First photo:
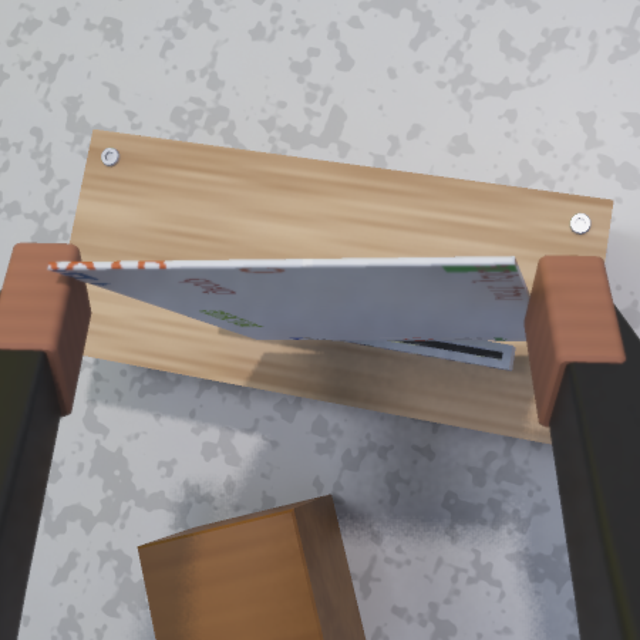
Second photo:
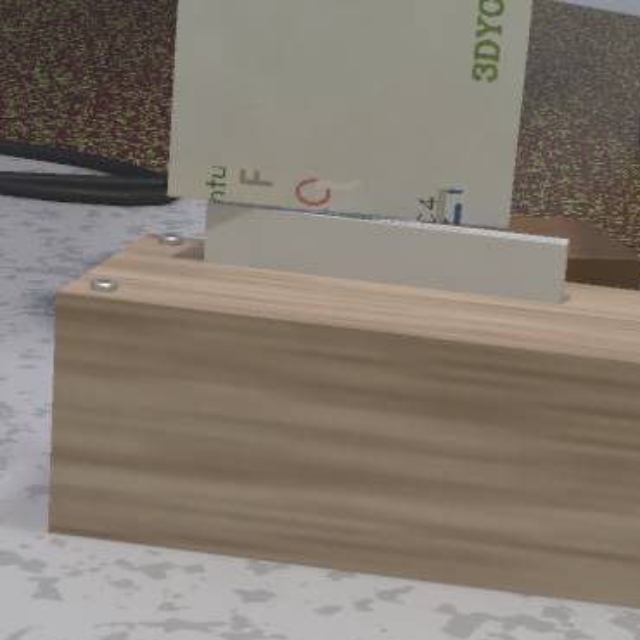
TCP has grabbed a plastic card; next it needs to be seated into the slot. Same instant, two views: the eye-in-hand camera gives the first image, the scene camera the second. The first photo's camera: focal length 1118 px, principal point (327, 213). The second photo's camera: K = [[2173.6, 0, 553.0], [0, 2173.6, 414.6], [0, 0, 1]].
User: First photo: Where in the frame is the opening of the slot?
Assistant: (356, 330)
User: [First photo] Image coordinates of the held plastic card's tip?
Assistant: (397, 338)
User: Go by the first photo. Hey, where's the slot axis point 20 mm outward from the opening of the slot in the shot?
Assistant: (334, 323)
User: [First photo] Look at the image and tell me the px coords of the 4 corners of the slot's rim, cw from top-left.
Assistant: (225, 304), (497, 351), (495, 358), (224, 311)
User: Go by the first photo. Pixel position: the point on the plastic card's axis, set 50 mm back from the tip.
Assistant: (339, 303)
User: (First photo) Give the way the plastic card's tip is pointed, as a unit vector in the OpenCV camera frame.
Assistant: [0.23, 0.20, 0.95]
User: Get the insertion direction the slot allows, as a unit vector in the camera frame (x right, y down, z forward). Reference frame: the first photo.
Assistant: [0.22, 0.16, 0.96]
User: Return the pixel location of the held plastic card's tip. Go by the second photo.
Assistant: (338, 212)
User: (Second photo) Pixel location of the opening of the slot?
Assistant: (387, 221)
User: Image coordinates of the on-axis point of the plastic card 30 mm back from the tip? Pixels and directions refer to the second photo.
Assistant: (354, 23)
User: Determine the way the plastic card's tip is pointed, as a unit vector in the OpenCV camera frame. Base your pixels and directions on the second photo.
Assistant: [-0.11, 0.94, 0.32]
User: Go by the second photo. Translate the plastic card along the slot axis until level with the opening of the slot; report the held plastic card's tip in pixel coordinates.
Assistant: (338, 215)
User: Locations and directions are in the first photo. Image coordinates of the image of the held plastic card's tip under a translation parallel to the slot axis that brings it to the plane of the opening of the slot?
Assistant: (398, 338)
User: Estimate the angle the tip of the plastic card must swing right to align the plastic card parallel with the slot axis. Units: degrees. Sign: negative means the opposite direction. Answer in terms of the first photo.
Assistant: -1
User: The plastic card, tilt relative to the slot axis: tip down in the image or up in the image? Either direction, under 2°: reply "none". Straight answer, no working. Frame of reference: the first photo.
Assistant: down
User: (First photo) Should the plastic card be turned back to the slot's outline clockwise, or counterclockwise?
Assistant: clockwise
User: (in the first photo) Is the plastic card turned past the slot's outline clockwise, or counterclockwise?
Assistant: counterclockwise
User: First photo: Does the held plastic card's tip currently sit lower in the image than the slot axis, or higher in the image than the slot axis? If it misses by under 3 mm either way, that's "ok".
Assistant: ok
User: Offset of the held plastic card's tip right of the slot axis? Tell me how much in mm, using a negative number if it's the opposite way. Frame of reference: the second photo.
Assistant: -8
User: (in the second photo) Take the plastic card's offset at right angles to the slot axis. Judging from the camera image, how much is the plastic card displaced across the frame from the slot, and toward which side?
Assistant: 8 mm toward the left
